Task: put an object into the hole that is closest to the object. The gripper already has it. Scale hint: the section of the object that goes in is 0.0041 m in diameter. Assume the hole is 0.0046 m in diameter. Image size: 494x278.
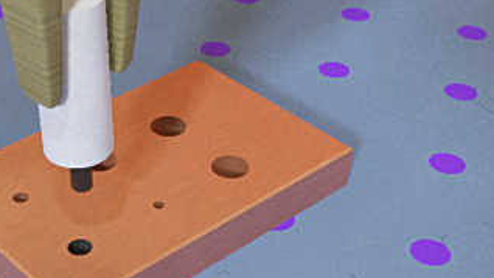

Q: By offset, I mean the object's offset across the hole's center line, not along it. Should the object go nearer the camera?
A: Yes
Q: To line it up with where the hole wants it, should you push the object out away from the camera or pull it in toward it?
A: Pull in
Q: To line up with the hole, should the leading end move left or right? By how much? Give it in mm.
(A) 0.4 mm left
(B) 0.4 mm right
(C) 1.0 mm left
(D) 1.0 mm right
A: C
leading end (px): (82,185)
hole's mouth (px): (79,247)
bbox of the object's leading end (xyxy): [70, 178, 93, 192]
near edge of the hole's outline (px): (80,255)
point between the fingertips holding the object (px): (77,81)
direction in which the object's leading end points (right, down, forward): [0.03, 0.76, 0.65]
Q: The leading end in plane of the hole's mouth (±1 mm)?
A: no
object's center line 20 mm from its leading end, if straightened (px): (76,89)
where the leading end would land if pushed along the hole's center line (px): (84,236)
